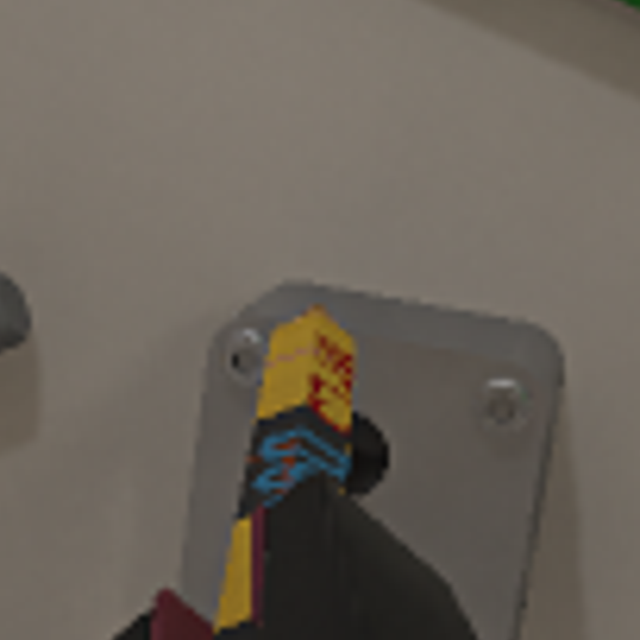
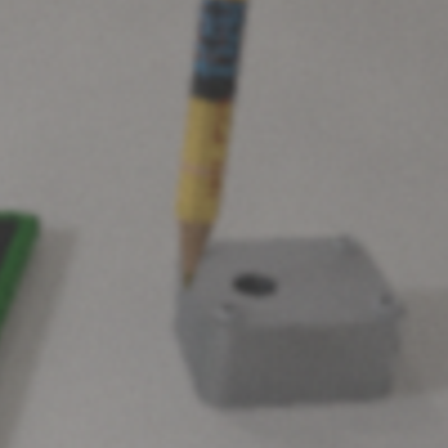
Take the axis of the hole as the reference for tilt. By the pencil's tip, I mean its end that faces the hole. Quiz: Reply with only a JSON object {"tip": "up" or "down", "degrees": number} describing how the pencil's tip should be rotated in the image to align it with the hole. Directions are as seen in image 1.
{"tip": "down", "degrees": 7}
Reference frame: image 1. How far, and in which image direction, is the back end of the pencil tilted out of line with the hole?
10° to the right
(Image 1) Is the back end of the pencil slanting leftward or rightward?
It slants rightward.
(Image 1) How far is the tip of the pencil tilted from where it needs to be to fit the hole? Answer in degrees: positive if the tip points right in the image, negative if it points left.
-10°
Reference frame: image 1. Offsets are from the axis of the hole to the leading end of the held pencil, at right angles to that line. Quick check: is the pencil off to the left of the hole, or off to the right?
It's off to the left.
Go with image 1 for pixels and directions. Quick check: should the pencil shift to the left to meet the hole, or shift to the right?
It should shift to the right.
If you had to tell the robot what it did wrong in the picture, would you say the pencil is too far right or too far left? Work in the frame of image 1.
I'd say it's too far left.
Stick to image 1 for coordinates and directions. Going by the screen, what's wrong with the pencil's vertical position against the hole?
It's high
